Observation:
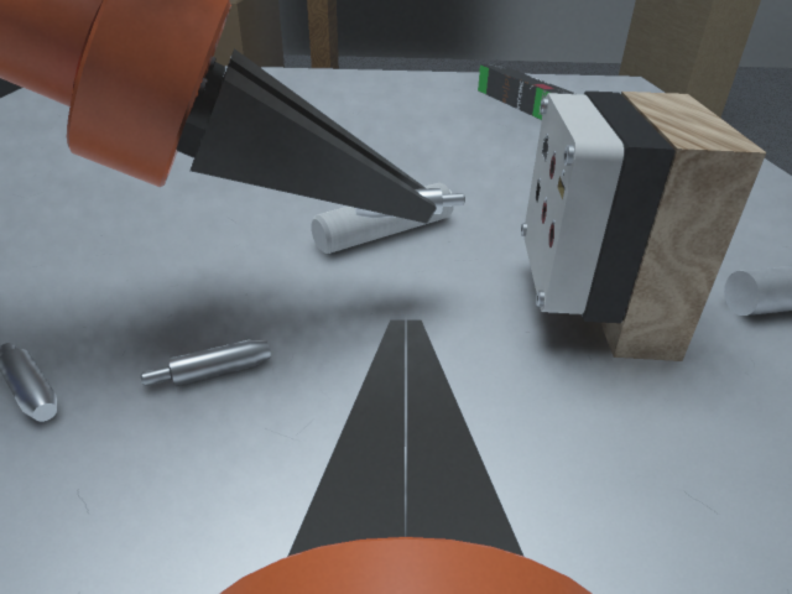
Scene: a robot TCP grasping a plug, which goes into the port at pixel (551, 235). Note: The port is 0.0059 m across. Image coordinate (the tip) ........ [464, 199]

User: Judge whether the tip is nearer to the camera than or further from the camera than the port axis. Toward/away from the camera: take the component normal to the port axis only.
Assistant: further
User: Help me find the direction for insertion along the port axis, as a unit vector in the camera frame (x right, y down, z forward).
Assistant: [1.00, 0.06, -0.04]
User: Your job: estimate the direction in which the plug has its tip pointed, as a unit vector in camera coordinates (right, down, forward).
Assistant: [0.98, -0.10, 0.16]
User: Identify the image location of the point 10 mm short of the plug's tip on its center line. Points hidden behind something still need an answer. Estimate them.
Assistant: [442, 200]
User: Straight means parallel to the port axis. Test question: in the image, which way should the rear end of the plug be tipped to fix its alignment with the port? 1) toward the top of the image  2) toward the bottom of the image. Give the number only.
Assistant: 1
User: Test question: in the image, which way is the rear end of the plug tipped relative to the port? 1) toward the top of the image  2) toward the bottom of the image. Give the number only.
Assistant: 2
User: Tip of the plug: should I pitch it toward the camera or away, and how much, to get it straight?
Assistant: Toward, 13°
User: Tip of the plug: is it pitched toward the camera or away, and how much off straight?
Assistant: Away, 13°
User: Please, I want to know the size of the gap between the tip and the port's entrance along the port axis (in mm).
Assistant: 34.1 mm
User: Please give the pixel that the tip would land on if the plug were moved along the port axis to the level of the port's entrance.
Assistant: [542, 203]
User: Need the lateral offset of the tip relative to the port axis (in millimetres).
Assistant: 28.7 mm
